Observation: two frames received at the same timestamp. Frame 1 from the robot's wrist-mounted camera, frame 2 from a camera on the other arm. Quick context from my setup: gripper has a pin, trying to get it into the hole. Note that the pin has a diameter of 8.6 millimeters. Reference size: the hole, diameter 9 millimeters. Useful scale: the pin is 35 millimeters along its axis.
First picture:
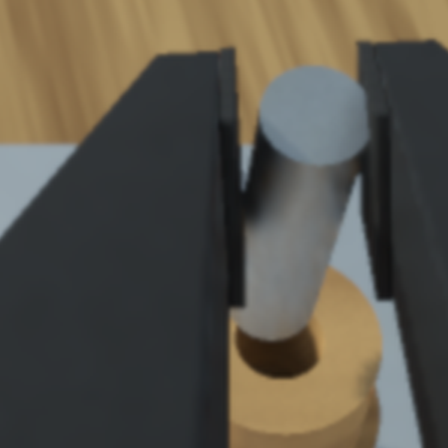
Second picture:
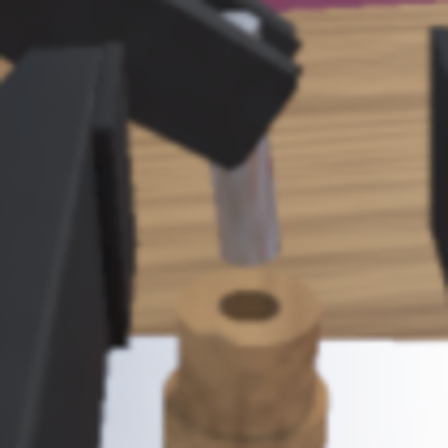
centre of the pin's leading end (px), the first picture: (270, 297)
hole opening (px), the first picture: (279, 339)
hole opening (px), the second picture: (249, 306)
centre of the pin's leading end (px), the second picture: (250, 250)
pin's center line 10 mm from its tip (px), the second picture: (243, 188)
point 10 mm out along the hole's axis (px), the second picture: (251, 245)
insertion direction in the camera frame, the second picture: [-0.01, 0.87, 0.49]
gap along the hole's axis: 8.2 mm
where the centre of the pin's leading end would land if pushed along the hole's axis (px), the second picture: (249, 299)
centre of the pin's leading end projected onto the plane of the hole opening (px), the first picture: (263, 339)

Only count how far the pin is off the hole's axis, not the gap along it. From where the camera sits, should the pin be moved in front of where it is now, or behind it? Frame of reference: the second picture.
in front

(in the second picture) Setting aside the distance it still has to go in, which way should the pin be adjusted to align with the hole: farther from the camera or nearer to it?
Nearer

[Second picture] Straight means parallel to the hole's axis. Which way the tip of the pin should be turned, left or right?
It should be turned to the left.
